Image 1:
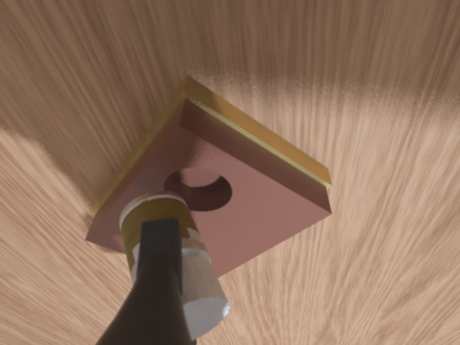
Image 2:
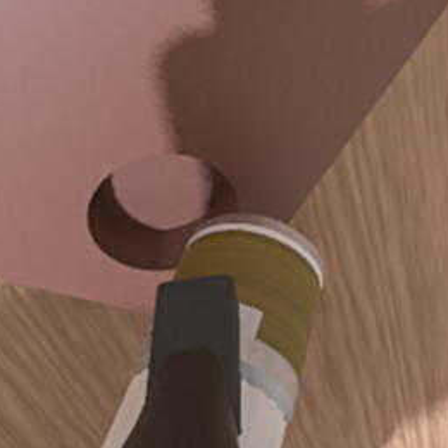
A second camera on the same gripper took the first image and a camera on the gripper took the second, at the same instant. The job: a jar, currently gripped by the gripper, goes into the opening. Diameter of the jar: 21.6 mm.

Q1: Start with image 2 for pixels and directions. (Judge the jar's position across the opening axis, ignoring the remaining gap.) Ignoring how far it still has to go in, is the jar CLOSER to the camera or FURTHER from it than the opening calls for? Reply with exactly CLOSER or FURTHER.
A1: FURTHER

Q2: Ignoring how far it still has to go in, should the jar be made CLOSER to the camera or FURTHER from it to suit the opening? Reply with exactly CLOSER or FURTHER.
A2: CLOSER

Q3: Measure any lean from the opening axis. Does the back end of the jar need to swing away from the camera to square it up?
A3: No

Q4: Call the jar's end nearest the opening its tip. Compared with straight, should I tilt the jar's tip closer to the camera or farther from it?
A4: Farther from the camera.

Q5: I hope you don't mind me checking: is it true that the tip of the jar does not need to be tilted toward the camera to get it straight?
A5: Yes

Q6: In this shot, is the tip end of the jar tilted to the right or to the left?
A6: It's tilted to the right.

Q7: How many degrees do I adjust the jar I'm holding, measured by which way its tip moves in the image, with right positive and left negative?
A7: -26°

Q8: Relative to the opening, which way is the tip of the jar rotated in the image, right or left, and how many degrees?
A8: Right, 26 degrees

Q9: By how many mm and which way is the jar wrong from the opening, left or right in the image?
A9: 13.4 mm right

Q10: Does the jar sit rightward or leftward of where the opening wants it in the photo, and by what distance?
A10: Rightward, 13.4 mm

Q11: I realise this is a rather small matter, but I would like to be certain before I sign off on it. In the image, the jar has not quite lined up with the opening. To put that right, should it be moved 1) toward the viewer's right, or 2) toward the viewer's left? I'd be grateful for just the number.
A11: 2
